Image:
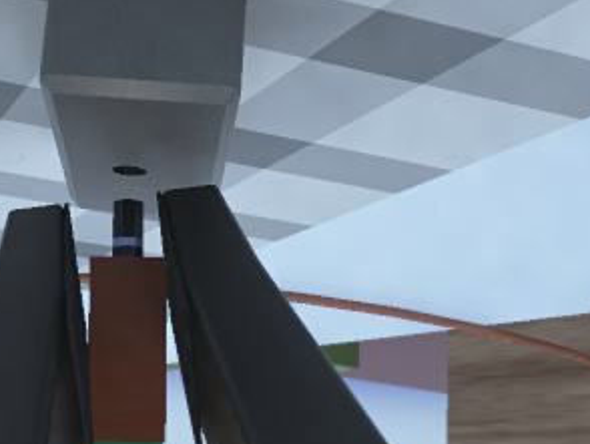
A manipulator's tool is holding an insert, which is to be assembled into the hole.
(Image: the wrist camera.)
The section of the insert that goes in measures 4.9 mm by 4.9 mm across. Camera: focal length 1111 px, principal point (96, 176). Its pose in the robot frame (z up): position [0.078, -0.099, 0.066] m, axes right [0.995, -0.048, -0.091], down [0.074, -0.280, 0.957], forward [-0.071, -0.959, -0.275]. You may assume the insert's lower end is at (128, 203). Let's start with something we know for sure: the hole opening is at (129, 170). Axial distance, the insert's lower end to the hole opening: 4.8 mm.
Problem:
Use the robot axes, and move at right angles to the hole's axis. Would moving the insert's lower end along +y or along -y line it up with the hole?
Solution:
+y

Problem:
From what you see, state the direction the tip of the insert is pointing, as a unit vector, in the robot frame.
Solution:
[-0.07, 0.00, -1.00]

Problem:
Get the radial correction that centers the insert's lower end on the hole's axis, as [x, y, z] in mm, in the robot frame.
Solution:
[-0.2, 2.1, 0.0]

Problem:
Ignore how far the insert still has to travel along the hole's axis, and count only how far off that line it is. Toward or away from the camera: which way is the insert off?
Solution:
Away from the camera

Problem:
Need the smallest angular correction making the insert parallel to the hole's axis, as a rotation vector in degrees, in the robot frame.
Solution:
[0, -4, 0]

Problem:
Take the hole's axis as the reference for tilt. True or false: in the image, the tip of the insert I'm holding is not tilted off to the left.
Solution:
False

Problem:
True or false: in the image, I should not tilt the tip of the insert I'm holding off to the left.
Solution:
True

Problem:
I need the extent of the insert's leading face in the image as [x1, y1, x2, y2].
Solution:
[113, 199, 143, 206]

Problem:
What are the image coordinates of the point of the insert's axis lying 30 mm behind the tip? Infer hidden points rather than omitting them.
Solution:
(126, 391)

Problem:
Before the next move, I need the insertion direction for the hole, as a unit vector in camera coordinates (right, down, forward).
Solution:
[0.09, -0.96, 0.27]

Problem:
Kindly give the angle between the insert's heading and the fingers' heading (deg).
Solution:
52°

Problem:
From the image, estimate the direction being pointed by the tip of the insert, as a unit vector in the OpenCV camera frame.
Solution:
[0.02, -0.96, 0.28]

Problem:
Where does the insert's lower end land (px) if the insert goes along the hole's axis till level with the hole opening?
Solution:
(130, 174)

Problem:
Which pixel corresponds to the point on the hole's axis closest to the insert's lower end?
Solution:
(127, 199)

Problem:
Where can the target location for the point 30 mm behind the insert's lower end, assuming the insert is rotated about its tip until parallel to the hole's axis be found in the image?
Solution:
(112, 391)
